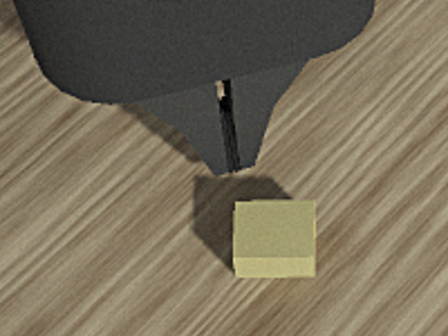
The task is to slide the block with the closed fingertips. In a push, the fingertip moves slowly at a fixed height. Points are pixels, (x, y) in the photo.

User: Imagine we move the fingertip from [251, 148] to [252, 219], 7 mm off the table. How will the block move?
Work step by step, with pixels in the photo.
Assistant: In the photo, it goes mostly down.
The center of mass is at [275, 239].
The push's line passes left of the center of mass.
Pushing down, left of the center of mass, turns it counterclockwise.
Answer: It slides, and turns counterclockwise by about 20° (seen from above).
